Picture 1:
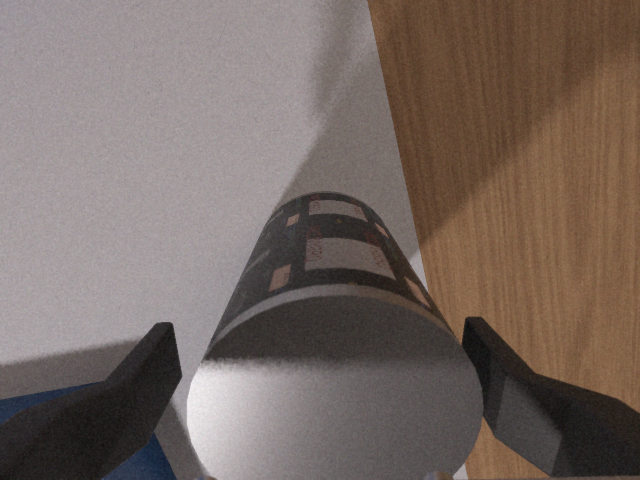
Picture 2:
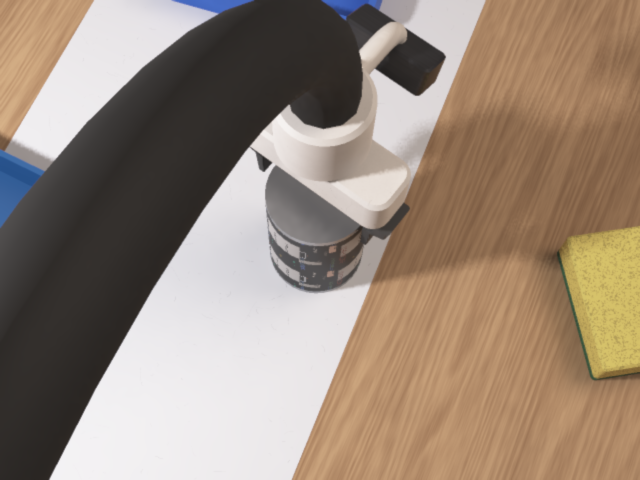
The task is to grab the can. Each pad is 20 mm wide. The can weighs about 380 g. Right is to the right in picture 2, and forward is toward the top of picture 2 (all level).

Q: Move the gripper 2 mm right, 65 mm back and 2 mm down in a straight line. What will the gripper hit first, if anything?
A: The can
